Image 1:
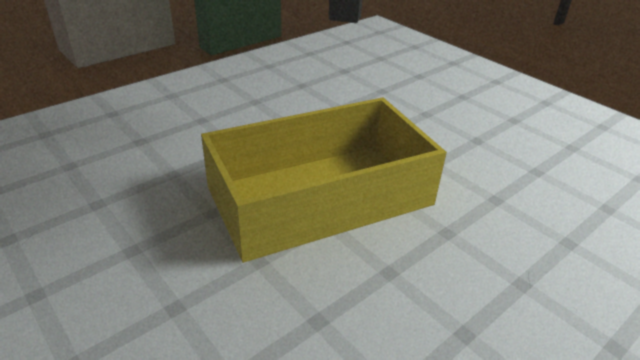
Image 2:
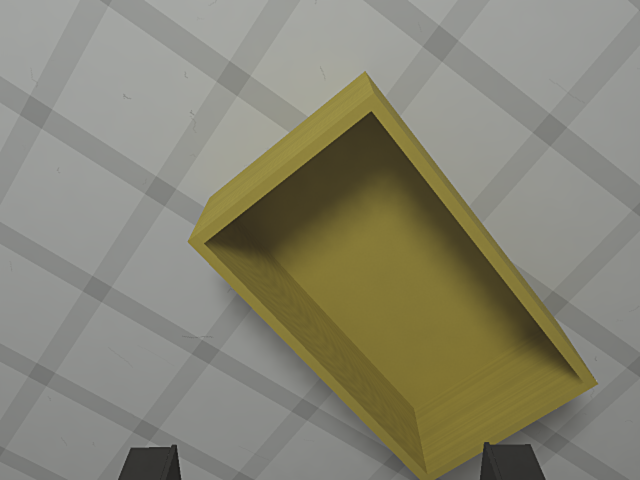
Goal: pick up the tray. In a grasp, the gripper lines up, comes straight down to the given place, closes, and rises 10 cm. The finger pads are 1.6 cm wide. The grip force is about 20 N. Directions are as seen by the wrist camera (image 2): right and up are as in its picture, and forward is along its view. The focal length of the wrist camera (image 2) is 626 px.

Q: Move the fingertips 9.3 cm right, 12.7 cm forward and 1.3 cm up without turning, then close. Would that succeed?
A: Yes.

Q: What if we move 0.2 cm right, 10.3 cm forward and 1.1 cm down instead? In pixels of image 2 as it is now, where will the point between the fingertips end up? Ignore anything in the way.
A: (331, 400)

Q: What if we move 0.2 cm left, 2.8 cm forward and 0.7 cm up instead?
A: (320, 407)

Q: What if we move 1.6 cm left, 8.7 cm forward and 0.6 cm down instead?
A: (282, 397)
